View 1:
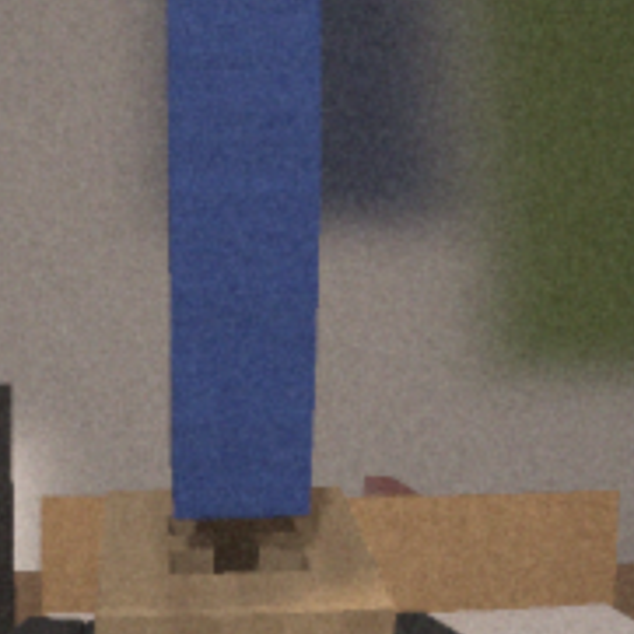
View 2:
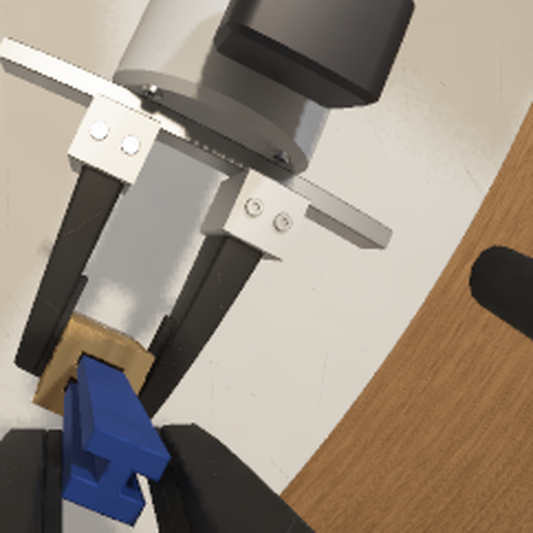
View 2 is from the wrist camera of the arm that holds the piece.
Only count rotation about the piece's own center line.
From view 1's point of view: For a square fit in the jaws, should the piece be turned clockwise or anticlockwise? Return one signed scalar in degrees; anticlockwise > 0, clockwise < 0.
26

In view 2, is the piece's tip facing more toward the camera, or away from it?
Away

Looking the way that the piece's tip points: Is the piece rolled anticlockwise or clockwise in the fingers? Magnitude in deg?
26° clockwise

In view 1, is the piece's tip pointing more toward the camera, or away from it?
Away

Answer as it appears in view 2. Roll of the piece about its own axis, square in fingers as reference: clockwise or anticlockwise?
Clockwise
